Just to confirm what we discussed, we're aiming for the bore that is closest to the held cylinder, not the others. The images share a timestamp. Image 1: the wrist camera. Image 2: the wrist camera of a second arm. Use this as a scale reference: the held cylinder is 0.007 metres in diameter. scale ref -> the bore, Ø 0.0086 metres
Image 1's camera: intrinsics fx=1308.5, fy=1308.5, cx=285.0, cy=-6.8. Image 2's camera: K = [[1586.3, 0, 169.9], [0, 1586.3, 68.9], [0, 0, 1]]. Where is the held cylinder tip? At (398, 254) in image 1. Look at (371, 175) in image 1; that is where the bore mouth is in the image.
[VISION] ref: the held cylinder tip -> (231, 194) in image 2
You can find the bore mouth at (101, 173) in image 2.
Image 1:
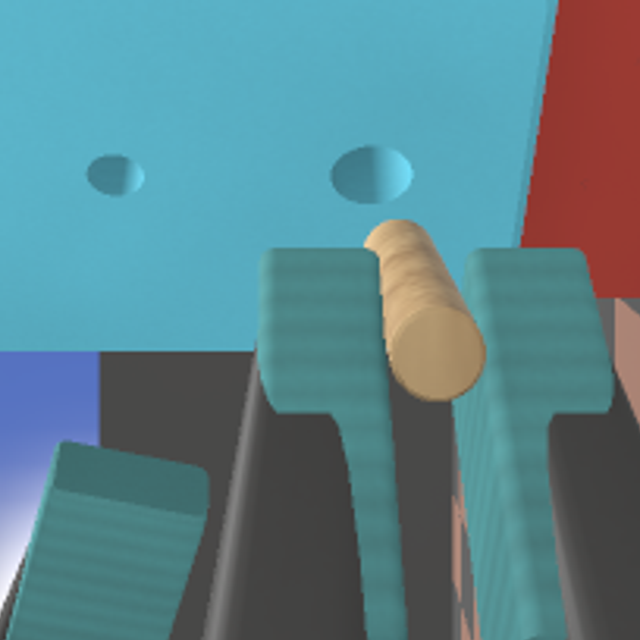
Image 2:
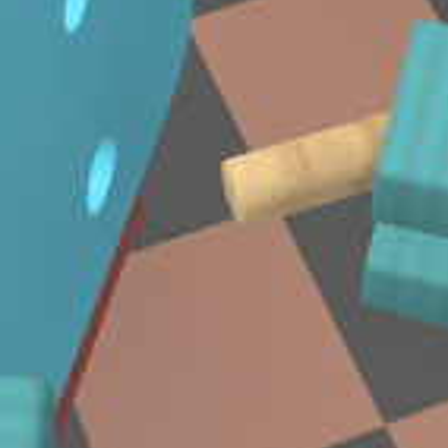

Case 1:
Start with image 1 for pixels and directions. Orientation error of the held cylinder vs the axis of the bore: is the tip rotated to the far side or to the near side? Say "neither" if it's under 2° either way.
far side
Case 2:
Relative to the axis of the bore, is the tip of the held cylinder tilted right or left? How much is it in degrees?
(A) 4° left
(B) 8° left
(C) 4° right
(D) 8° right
A
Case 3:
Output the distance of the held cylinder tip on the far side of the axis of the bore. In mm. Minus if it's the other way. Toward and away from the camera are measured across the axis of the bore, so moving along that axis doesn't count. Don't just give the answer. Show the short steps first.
Image 1: tip at (398, 254), bore at (371, 175)
Image 2: tip at (231, 194), bore at (101, 173)
Let g be the gap along the axis, d the offset away from image 1's camera, and s the offset to the right in image 1
s ≈ 2.1 mm
In image 1 it looks 7.7 mm out along the axis: 0.7 g + 0.71 d - 0.01 s = 7.7
In image 2 it looks 13.1 mm out along the axis: 0.97 g - 0.1 d + 0.22 s = 13.1
Solving: g = 12.8 mm, d = -1.8 mm
Final answer: -1.8
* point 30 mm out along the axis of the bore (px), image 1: (389, 420)
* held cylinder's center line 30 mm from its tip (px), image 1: (435, 348)
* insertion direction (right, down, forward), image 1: [0.00, -0.60, 0.80]
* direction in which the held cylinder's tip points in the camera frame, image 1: [0.00, -0.03, 1.00]
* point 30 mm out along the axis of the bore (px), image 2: (398, 241)
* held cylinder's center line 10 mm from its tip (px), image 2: (325, 166)
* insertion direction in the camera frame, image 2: [-0.96, -0.20, 0.21]
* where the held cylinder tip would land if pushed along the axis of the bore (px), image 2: (109, 166)
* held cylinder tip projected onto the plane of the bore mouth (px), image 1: (390, 161)
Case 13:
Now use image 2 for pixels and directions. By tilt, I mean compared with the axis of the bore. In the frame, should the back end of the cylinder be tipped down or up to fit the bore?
down
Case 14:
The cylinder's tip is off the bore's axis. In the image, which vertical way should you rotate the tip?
Up
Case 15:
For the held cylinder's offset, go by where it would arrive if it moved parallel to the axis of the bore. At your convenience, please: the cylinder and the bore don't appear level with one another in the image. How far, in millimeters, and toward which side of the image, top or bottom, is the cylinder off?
Toward the top, 0.8 mm
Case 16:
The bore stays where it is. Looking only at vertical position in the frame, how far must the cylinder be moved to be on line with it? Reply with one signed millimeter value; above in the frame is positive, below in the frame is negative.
-0.8 mm
